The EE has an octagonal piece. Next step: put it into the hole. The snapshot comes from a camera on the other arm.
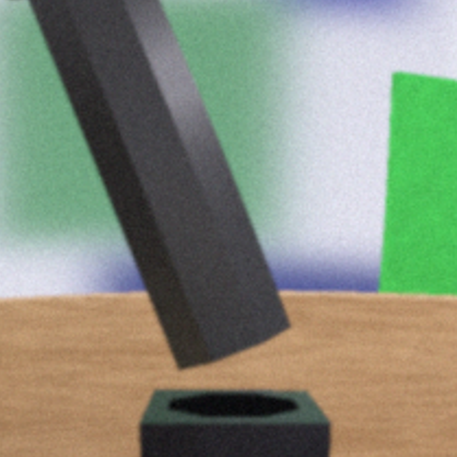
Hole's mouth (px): (233,404)
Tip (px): (233,346)
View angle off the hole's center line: 79°

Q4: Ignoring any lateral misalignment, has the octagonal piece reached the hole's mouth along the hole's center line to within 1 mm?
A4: No
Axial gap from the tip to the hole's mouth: 15.1 mm
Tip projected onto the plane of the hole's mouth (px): (233,407)

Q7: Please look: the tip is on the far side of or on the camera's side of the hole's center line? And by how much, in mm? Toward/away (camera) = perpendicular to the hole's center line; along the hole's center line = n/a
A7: Unclear from this view: somewhere between 13.0 mm to the camera's side and 1.0 mm to the camera's side. A closer look or another angle would help.

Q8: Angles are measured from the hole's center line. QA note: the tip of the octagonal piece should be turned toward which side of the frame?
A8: Left

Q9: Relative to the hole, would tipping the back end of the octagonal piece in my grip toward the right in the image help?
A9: Yes

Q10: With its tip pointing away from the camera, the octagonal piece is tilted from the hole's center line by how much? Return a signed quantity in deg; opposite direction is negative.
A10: 2

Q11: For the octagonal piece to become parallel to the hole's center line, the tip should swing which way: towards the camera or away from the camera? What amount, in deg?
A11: 2° towards
